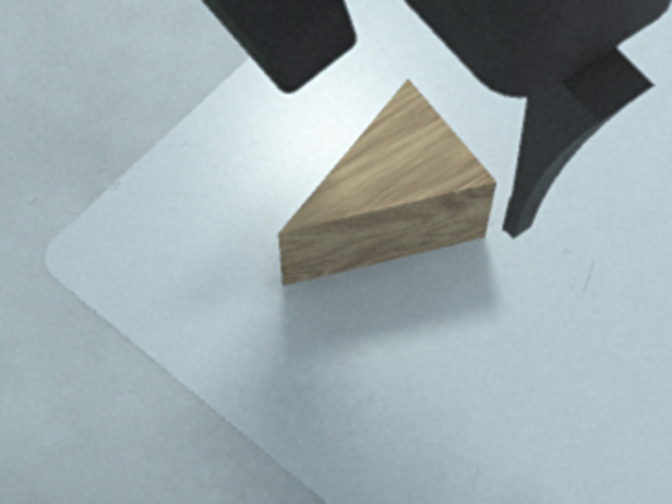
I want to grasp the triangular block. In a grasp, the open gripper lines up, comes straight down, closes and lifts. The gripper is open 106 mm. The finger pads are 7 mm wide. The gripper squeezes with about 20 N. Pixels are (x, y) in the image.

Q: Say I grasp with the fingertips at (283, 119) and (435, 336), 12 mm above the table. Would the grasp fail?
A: No.
